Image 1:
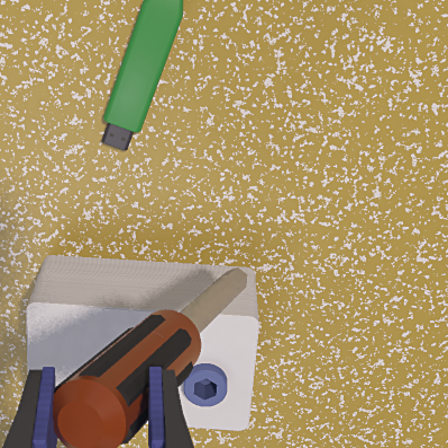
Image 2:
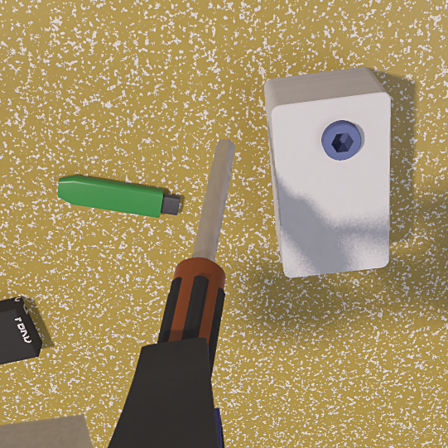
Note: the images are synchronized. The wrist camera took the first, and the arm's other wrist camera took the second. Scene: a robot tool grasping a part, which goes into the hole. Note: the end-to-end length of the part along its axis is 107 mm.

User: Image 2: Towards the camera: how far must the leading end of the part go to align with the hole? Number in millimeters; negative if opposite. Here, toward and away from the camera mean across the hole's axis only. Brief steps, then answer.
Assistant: Image 2: tip at (225, 145), hole at (342, 142)
Image 1: tip at (236, 278), hole at (205, 389)
Let g be the gap along the axis, d the offset away from image 2's camera, and s the offset to the right in image 2
s ≈ -37.4 mm
In image 2 it looks -16.8 mm out along the axis: 0.39 g + 0.9 d + 0.17 s = -16.8
In image 1 it looks -30.0 mm out along the axis: 0.55 g + 0.12 d + 0.83 s = -30.0
Solving: g = 4.9 mm, d = -13.7 mm
Final answer: -13.7
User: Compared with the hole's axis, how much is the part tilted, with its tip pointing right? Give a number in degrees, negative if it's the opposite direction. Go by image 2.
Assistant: 14
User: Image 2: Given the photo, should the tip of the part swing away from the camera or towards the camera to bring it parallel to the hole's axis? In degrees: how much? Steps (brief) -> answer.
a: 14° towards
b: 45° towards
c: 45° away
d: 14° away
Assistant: Tip at (225, 145)
50 mm back along its center line: (204, 254)
If it were straight, that would be at (231, 210)
The difference has a component of 39.1 px away from the camera
At about 3.18 px/mm, that's 39.1 / 3.18 = 12.3 mm
Its tail end leans asin(12.3 / 50) = 14° that way, so its tip points towards the camera
Final answer: d
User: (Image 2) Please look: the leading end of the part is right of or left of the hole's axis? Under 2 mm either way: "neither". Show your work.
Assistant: Tip at (225, 145), hole at (342, 142)
Gap along the axis ≈ 4.6 mm
Pushed straight in, it lands at (225, 140)
Its miss has a component of 111.9 px left
Scale that way ≈ 2.99 px/mm
Offset = 111.9 / 2.99 = 37.4 mm
Final answer: left
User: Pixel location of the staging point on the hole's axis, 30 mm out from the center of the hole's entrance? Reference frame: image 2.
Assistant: (359, 177)
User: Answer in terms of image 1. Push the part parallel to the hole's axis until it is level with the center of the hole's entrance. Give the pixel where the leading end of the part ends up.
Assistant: (236, 271)
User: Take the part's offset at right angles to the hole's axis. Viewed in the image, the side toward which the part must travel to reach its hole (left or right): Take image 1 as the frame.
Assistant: Left
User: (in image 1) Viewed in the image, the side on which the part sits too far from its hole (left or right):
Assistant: Right
